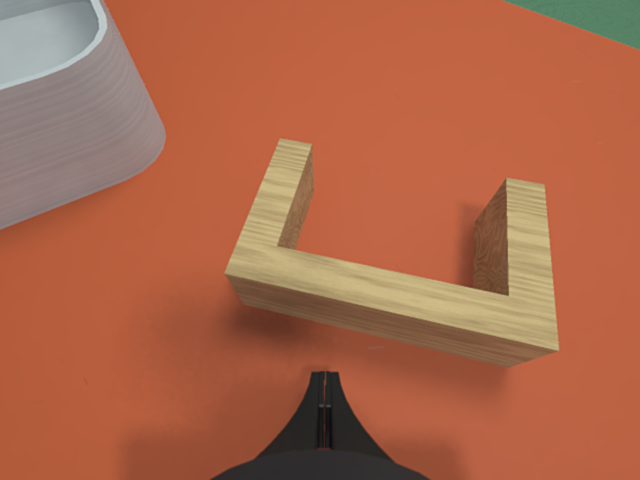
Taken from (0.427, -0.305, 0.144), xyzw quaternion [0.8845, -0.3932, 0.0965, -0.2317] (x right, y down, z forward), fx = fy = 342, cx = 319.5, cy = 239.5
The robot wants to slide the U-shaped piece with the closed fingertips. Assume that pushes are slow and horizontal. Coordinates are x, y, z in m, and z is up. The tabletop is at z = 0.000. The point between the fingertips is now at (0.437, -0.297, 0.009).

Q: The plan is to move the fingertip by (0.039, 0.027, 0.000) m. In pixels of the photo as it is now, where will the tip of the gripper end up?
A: (338, 271)

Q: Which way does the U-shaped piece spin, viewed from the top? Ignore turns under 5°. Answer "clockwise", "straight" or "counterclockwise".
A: clockwise
